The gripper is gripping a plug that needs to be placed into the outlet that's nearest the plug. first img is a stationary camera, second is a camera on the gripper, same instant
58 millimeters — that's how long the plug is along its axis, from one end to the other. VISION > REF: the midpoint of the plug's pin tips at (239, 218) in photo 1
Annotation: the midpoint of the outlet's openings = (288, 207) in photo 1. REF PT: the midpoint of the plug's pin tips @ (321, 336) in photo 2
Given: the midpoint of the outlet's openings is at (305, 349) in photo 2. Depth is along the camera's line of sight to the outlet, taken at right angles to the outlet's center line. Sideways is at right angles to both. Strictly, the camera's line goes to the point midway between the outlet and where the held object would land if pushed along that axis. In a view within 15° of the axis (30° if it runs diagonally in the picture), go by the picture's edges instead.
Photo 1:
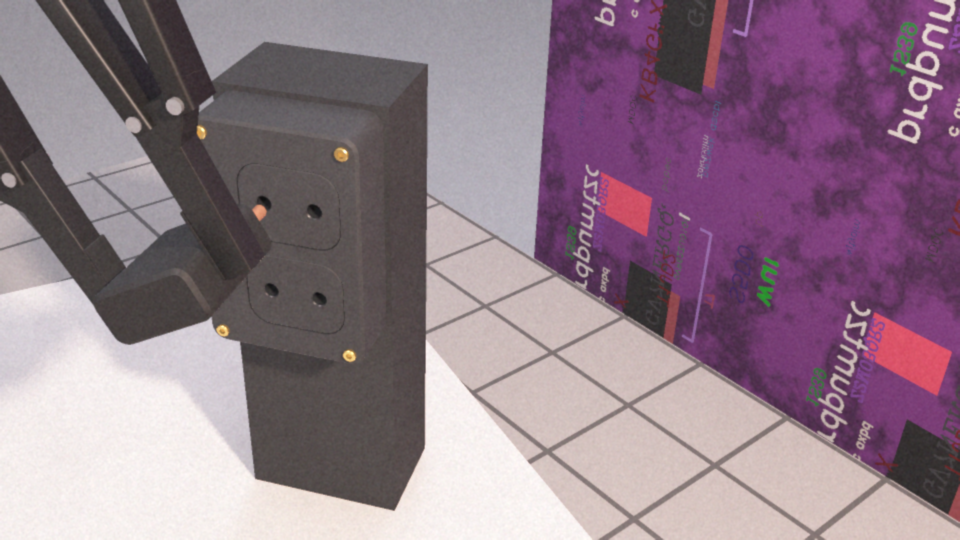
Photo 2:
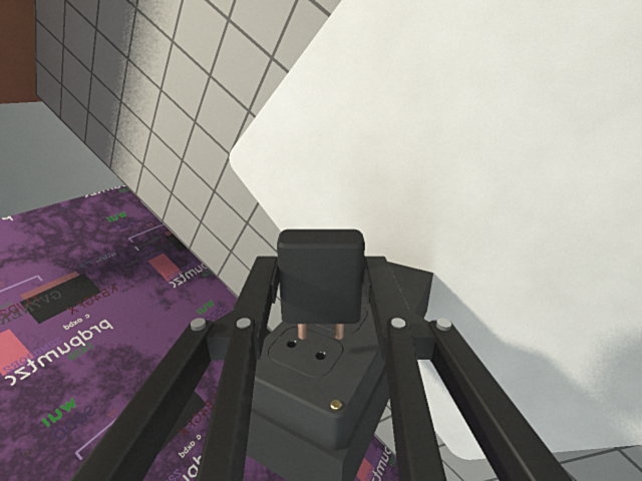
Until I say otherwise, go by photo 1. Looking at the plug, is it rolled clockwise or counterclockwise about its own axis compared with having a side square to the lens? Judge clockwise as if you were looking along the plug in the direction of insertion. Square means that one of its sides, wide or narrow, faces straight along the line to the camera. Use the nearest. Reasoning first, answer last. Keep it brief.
Across its tip, its midline runs from (236, 212) to (242, 223)
Square to the camera, that would run from (234, 213) to (243, 222)
So it's rolled about 20° clockwise
=> Clockwise

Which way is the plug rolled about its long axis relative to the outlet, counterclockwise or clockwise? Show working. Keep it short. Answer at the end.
Across its tip, its midline runs from (236, 212) to (242, 223)
Matched to the outlet, that would run from (238, 212) to (239, 223)
So it's rolled about 29° counterclockwise
=> Counterclockwise

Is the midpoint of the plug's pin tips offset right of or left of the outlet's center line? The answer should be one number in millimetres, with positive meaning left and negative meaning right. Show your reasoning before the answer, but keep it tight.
Tip at (239, 218), outlet at (288, 207)
Gap along the axis ≈ 15.5 mm
Pushed straight in, it lands at (259, 197)
Its miss has a component of 28.3 px left
Scale that way ≈ 2.92 px/mm
Offset = 28.3 / 2.92 = 9.7 mm
=> 9.7
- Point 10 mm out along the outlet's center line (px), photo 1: (276, 221)
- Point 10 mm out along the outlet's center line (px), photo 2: (305, 335)
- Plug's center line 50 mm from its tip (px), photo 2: (321, 252)
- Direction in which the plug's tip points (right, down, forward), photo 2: [0.00, 0.90, 0.44]
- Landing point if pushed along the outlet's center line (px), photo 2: (321, 359)

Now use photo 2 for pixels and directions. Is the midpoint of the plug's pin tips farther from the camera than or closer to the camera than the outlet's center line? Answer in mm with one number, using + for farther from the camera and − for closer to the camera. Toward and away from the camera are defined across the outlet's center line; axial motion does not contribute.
-7.4

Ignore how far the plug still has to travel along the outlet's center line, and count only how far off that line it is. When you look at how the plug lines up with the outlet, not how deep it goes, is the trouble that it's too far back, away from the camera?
No

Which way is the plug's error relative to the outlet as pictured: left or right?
Right
